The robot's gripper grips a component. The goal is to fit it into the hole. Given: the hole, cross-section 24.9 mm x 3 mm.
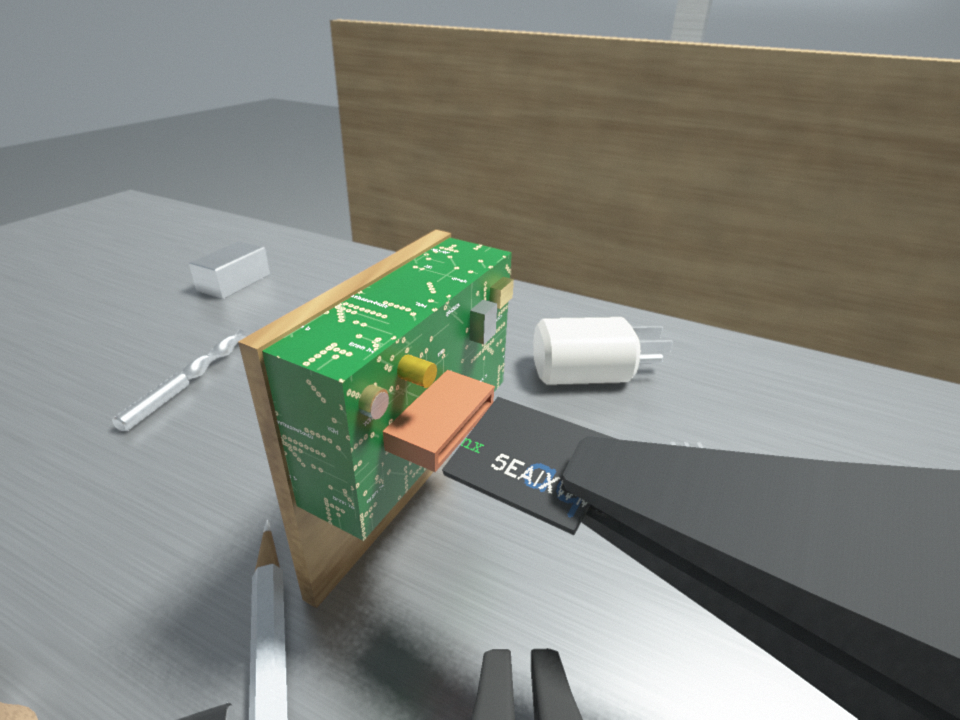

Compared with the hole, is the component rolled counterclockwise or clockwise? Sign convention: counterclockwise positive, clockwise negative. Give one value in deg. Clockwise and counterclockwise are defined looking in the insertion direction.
+13
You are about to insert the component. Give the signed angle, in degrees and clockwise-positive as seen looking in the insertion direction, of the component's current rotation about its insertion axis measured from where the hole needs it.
-13°
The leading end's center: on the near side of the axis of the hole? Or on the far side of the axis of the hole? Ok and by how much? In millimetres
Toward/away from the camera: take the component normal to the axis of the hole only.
Near side, 0.5 mm
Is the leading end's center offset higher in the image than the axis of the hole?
No
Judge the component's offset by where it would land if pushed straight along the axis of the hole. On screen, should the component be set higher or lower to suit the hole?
higher
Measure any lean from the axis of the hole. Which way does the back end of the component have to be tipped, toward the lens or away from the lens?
Away from the lens
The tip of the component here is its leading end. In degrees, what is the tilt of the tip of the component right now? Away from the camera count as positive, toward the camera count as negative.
+7°
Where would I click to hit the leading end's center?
[471, 433]
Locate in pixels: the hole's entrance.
[466, 426]
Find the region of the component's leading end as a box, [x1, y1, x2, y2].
[441, 396, 498, 475]
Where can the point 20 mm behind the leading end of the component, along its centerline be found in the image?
[547, 464]
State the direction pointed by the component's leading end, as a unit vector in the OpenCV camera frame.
[-0.83, -0.26, 0.49]
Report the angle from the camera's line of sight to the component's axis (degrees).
63 degrees
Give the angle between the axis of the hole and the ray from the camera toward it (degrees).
69 degrees
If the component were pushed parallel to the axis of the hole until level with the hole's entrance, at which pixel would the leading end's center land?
[464, 430]
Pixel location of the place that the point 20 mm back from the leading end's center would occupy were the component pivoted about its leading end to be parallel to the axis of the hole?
[550, 464]
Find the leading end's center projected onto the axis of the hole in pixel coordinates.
[474, 429]
